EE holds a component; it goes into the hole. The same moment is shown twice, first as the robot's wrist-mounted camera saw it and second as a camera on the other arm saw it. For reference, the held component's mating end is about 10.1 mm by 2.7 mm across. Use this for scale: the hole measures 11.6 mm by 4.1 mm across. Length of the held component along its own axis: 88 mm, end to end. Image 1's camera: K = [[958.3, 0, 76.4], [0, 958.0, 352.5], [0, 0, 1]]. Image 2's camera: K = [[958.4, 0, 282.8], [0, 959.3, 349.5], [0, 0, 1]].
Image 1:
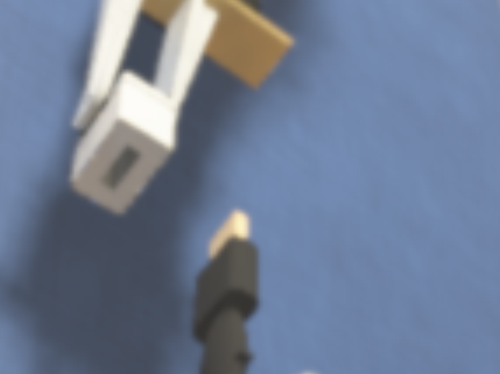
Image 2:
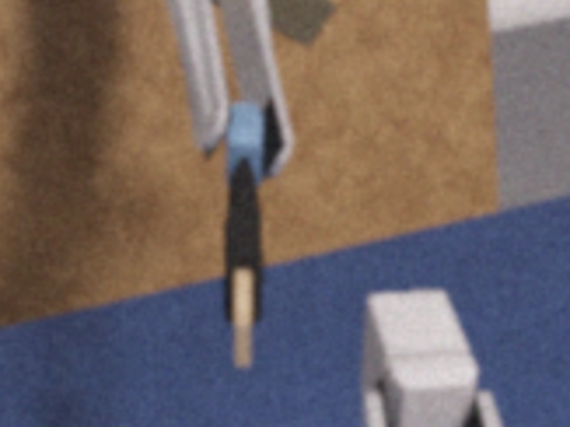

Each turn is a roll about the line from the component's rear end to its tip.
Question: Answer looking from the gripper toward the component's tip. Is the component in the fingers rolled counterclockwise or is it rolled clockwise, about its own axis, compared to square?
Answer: Clockwise
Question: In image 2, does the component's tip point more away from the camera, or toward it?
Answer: Toward
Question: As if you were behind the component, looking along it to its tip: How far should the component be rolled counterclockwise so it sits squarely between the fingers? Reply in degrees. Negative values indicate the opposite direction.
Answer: 28.8
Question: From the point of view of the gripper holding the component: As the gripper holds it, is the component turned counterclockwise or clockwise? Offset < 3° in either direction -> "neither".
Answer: Clockwise
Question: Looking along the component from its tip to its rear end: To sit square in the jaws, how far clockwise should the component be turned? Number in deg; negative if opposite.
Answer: 28.8
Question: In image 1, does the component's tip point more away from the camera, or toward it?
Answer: Away
